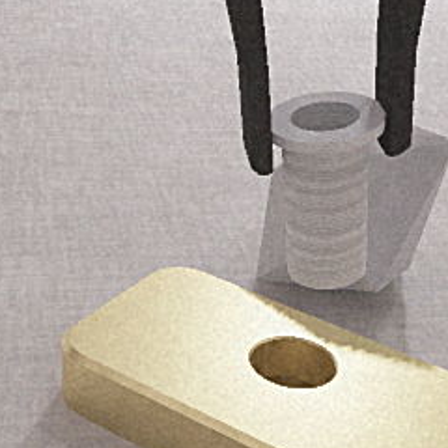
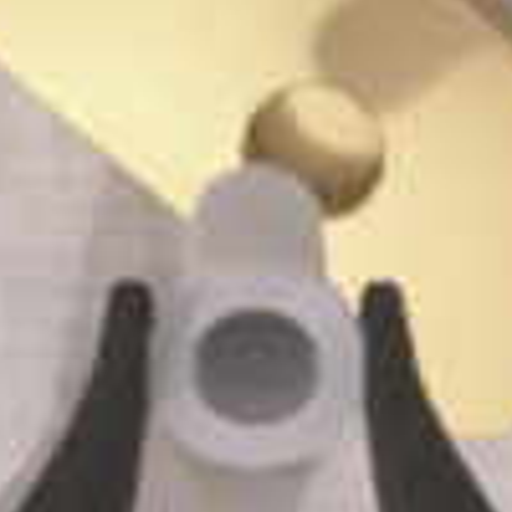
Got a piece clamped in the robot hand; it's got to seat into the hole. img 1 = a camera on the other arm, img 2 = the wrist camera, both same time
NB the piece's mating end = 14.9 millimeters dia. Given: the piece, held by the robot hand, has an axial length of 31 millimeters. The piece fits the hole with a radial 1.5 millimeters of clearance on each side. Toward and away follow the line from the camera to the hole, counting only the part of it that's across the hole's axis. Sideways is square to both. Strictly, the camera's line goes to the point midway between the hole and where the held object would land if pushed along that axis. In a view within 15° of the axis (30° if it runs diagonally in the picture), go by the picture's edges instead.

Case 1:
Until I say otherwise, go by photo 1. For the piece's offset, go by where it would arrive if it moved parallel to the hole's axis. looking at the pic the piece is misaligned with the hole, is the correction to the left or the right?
to the left
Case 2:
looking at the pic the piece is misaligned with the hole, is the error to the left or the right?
to the right
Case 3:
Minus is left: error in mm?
3 mm
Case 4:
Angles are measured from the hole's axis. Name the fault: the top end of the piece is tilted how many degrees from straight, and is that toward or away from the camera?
5 degrees toward the camera
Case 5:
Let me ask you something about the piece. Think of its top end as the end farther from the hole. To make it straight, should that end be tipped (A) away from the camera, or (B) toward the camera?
A
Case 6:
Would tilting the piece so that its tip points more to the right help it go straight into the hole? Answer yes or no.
no
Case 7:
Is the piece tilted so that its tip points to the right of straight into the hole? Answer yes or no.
yes
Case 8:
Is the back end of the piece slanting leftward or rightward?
It slants leftward.
